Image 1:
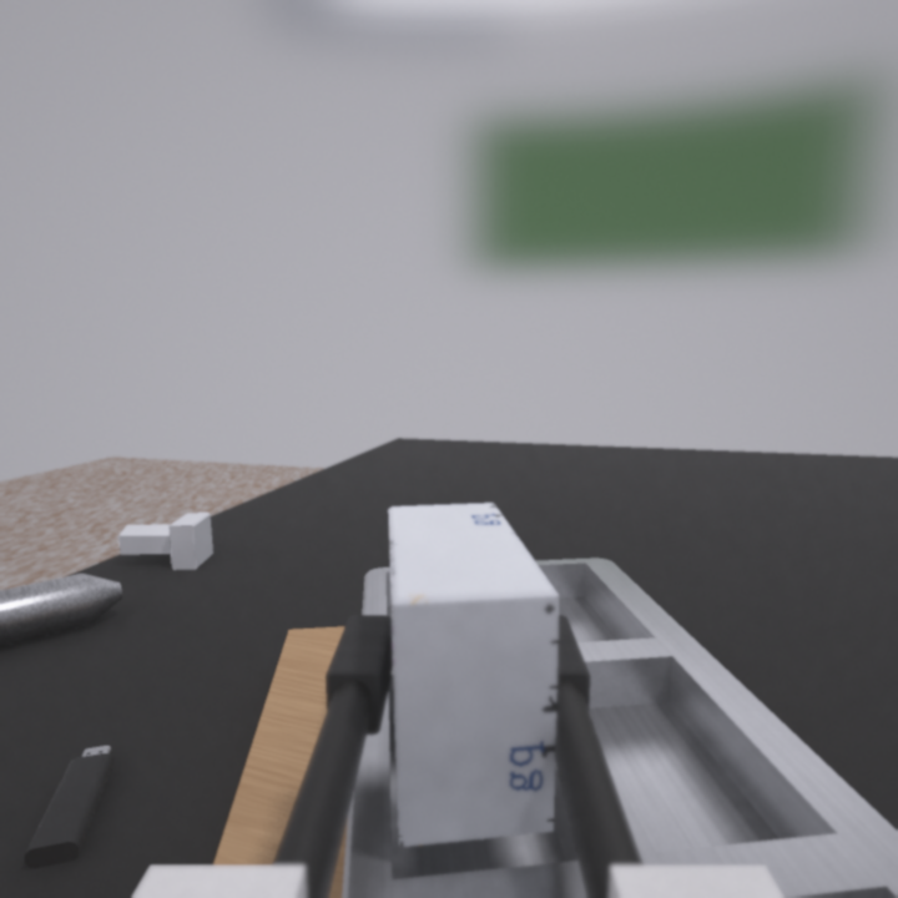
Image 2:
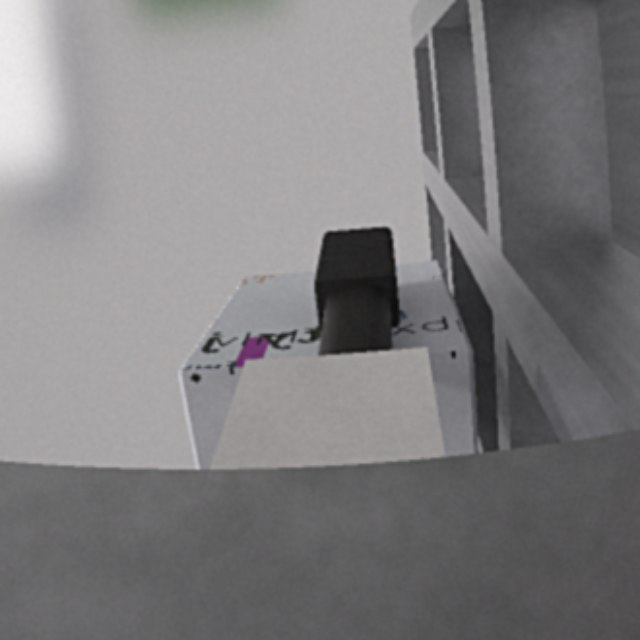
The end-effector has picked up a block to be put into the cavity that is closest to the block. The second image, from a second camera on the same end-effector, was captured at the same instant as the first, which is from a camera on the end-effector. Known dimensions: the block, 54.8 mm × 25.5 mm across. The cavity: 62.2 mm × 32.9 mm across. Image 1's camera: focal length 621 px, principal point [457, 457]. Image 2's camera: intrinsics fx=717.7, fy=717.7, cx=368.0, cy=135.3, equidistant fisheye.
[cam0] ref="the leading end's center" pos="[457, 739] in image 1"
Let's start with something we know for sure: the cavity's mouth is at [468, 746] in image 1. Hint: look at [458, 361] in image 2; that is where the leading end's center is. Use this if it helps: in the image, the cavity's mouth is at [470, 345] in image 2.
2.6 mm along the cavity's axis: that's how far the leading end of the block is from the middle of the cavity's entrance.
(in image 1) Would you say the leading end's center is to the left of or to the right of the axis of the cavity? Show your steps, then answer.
Leading end at [457, 739], cavity at [468, 746]
Gap along the axis ≈ 2.6 mm
Pushed straight in, it lands at [457, 750]
Its miss has a component of 10.8 px to the left
Scale that way ≈ 4.79 px/mm
Offset = 10.8 / 4.79 = 2.3 mm
=> Left

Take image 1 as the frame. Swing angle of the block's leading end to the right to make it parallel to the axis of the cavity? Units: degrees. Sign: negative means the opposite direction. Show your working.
Leading end at [457, 739]
30 mm back along its center line: [456, 602]
If it were straight, that would be at [457, 602]
The difference has a component of 0.6 px to the left
At about 5.04 px/mm, that's 0.6 / 5.04 = 0.1 mm
Its back end leans asin(0.1 / 30) = 0° that way
=> 0

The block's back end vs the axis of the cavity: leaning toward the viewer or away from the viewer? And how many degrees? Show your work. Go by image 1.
Leading end at [457, 739]
30 mm back along its center line: [456, 602]
If it were straight, that would be at [457, 602]
The difference has a component of 0.0 px toward the viewer
At about 2.07 px/mm, that's 0.0 / 2.07 = 0.0 mm
Its back end leans asin(0.0 / 30) = 0° that way
=> 0°

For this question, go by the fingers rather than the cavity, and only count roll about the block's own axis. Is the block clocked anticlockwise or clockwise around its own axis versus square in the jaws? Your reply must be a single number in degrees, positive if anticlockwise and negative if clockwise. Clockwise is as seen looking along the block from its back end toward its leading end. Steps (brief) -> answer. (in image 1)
Across its leading end, its midline runs from [399, 743] to [514, 734]
Square in the fingers, that would run from [399, 739] to [515, 738]
So it's rolled about 7° anticlockwise
=> 7

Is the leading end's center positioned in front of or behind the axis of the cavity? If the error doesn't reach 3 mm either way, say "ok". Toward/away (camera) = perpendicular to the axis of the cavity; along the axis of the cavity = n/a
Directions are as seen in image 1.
ok
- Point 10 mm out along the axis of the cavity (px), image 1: [468, 703]
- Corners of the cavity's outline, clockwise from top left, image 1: [387, 674], [514, 666], [593, 858], [392, 880]
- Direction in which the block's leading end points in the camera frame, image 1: [0.01, 0.98, 0.18]
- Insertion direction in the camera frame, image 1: [0.00, 0.98, 0.18]
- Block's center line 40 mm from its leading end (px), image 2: [241, 377]
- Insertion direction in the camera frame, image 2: [1.00, -0.09, -0.02]
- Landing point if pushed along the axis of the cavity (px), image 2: [472, 359]
